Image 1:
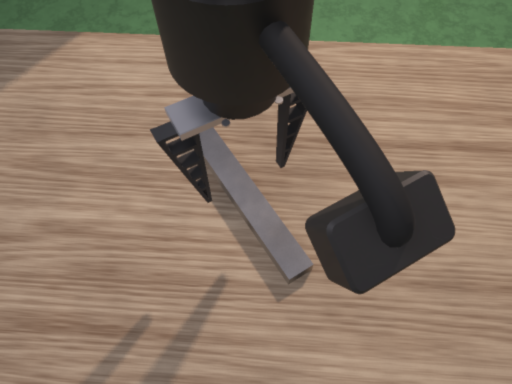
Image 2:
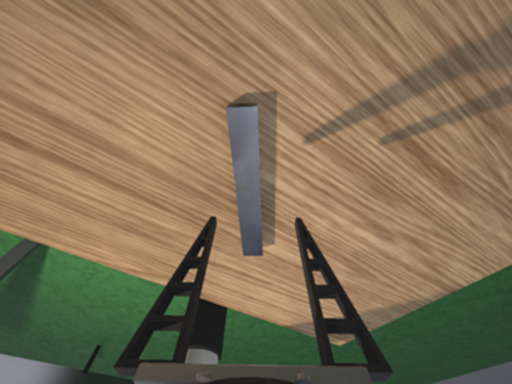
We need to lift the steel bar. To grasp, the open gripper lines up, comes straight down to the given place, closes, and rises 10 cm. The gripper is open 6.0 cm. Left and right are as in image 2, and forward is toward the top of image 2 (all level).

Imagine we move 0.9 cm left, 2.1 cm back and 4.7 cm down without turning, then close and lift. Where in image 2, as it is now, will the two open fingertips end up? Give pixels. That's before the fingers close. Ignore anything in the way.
(217, 204) and (277, 205)

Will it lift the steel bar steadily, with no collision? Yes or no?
No

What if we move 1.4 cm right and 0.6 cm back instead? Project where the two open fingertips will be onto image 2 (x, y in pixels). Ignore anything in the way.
(234, 226) and (311, 227)

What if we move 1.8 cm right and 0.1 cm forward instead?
(240, 219) and (319, 221)
